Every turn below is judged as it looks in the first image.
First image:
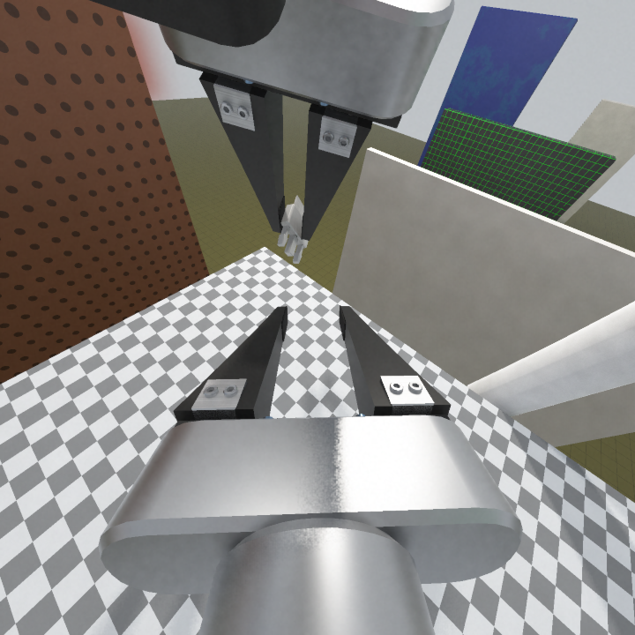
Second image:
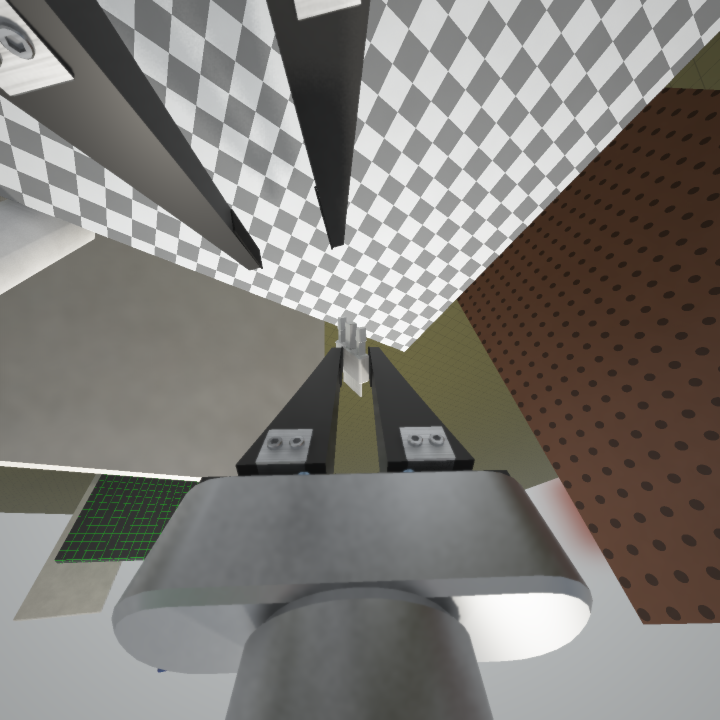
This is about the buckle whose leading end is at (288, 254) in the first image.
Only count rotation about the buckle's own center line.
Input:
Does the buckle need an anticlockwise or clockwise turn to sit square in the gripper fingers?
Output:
Clockwise
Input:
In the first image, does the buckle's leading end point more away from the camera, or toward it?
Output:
Toward
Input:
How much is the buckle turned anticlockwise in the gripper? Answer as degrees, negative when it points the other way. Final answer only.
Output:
30
